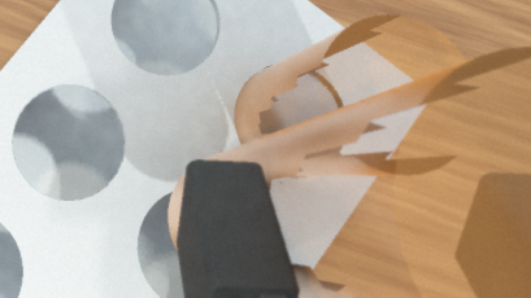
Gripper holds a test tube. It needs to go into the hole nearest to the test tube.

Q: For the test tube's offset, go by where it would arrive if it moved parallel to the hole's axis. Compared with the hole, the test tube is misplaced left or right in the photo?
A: Right
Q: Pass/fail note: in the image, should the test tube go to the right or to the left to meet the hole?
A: To the left
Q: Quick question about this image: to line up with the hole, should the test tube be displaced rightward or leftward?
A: It should be displaced leftward.
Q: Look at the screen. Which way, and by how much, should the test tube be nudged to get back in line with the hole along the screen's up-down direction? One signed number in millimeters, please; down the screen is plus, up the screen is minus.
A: +7.2 mm
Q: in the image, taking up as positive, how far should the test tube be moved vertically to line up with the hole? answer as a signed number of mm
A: -7.2 mm
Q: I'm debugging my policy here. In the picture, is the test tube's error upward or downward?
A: Upward
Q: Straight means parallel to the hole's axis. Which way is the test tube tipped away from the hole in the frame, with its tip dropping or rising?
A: dropping
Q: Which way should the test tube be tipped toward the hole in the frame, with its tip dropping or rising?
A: rising
